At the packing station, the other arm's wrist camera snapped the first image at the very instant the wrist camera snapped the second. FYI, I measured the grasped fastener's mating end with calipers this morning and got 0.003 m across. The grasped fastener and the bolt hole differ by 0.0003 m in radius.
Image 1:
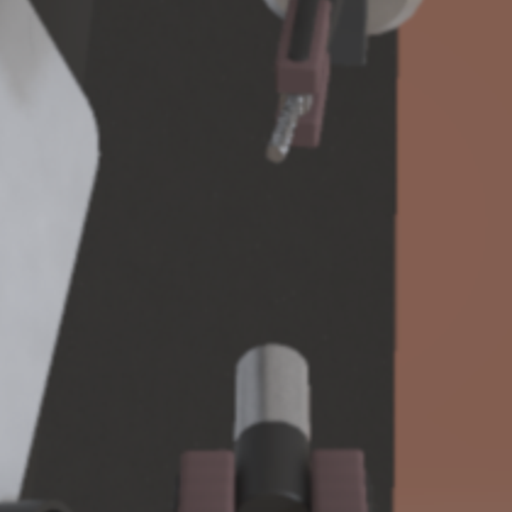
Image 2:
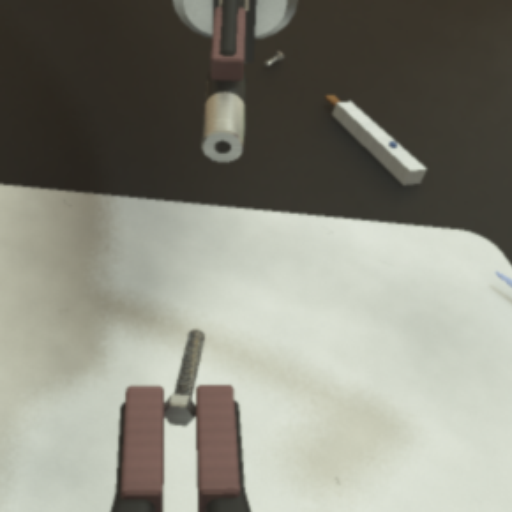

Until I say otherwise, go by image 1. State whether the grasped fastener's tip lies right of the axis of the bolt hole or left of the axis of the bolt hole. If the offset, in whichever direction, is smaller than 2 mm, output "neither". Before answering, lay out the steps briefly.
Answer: Tip at [275, 153], bolt hole at [272, 368]
Gap along the axis ≈ 50.5 mm
Pushed straight in, it lands at [277, 384]
Its miss has a component of 4.7 px right
Scale that way ≈ 8.05 px/mm
Offset = 4.7 / 8.05 = 0.6 mm
=> neither
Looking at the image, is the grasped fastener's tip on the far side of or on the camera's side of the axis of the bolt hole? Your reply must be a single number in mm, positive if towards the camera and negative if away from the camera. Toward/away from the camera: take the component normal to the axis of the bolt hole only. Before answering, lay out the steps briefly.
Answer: Image 1: tip at [275, 153], bolt hole at [272, 368]
Image 2: tip at [196, 335], bolt hole at [222, 147]
Let g be the gap along the axis, d the offset away from image 1's camera, and s the offset to the right in image 1
s ≈ 0.6 mm
In image 1 it looks 32.8 mm out along the axis: 0.69 g - 0.73 d = 32.8
In image 2 it looks -2.6 mm across the axis (right is positive): -1.0 d - 0.03 s = -2.6
Solving: g = 50.3 mm, d = 2.6 mm
=> -2.6
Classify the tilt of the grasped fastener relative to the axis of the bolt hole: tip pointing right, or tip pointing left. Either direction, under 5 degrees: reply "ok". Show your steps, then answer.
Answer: Tip at [275, 153]
10 mm back along its center line: [286, 123]
If it were straight, that would be at [275, 118]
The difference has a component of 11.5 px right
At about 6.3 px/mm, that's 11.5 / 6.3 = 1.8 mm
Its tail end leans asin(1.8 / 10) = 10° that way, so its tip points left
=> left
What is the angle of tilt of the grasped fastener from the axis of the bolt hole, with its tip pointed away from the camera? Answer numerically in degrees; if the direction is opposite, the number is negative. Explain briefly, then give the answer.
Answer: Tip at [275, 153]
10 mm back along its center line: [286, 123]
If it were straight, that would be at [275, 118]
The difference has a component of 5.0 px away from the camera
At about 5.27 px/mm, that's 5.0 / 5.27 = 0.9 mm
Its tail end leans asin(0.9 / 10) = 5° that way, so its tip points towards the camera
=> -5
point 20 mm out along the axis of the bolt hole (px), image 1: [271, 266]
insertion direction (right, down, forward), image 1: [0.03, 0.61, -0.79]
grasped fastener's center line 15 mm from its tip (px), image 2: [182, 396]
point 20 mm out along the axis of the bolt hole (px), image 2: [218, 214]
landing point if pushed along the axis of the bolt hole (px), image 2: [210, 144]
